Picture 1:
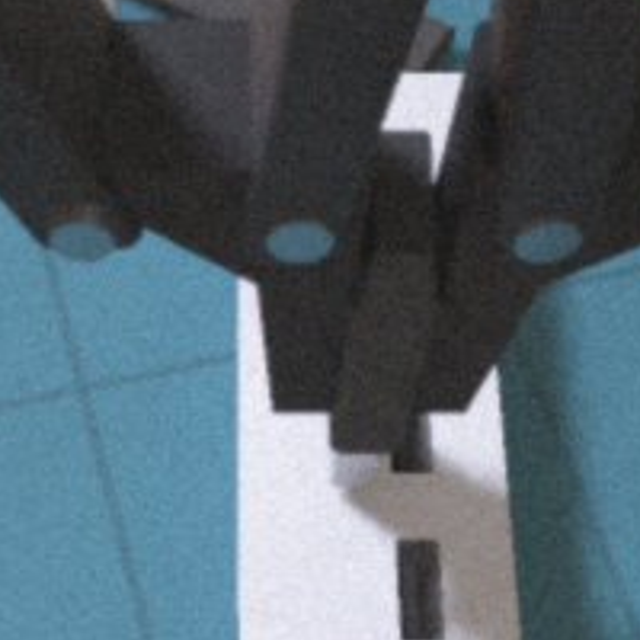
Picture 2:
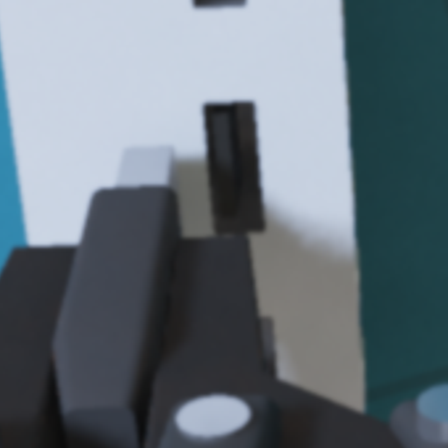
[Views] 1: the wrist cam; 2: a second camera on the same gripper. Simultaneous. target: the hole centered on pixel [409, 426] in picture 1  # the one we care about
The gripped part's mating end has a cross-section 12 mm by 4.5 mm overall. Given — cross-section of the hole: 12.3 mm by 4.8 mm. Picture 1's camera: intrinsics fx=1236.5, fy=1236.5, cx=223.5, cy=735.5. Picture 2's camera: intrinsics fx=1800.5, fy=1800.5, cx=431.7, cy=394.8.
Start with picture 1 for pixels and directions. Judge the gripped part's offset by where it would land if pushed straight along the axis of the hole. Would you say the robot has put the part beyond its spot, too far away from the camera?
No

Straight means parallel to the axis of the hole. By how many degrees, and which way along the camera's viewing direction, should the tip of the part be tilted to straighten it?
7.4° toward the camera

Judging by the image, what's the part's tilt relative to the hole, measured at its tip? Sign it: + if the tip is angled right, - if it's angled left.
-1.6°

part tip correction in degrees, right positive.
1.6

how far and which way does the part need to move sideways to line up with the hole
6.3 mm right

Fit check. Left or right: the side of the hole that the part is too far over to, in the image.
Left

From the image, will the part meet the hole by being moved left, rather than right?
No
